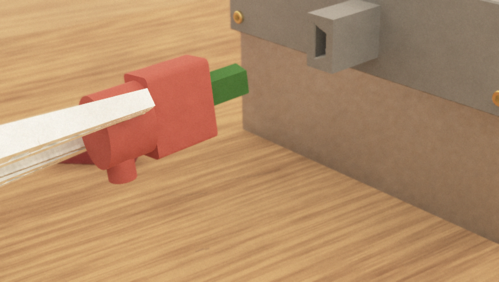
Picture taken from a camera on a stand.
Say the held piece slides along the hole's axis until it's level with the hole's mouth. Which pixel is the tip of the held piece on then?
(322, 53)
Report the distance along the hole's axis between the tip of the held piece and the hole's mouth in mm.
29 mm
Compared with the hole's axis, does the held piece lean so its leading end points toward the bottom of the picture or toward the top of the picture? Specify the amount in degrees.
1° up
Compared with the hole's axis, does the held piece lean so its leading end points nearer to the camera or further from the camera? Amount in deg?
0°
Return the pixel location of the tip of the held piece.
(243, 80)
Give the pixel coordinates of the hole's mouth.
(319, 43)
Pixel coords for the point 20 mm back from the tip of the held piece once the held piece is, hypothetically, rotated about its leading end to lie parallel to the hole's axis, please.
(179, 102)
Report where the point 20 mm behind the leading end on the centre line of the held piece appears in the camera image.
(179, 103)
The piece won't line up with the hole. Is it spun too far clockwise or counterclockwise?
It's spun 7° too far counterclockwise.
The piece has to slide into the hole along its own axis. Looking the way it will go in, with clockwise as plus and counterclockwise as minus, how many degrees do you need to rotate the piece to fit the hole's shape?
+7°
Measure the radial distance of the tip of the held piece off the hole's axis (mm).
3
